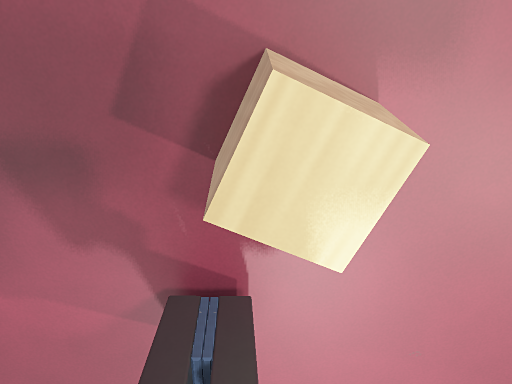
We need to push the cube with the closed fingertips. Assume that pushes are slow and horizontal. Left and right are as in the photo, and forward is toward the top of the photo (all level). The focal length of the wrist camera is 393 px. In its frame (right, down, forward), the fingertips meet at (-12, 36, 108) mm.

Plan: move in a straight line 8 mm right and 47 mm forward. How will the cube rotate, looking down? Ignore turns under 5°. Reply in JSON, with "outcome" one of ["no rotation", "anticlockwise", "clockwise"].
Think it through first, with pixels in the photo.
The push goes from (211, 321) to (236, 161).
In the photo, it goes mostly up.
The center of mass is at (301, 154). Projected to the push's height, it's at (297, 140).
The push's line passes left of the center of mass.
Pushing up, left of the center of mass, turns it clockwise.
Answer: {"outcome": "clockwise"}

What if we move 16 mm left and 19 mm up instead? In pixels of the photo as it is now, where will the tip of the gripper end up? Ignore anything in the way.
(134, 382)

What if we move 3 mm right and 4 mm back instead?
(223, 333)
